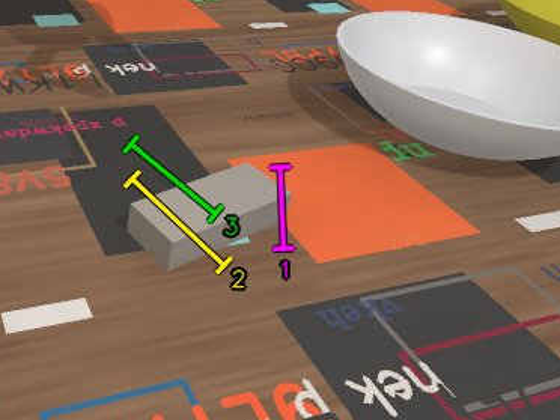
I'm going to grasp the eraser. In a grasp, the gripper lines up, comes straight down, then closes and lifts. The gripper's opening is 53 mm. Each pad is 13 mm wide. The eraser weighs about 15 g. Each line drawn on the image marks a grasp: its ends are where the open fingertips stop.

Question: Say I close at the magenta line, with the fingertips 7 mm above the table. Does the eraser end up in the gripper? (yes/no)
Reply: no
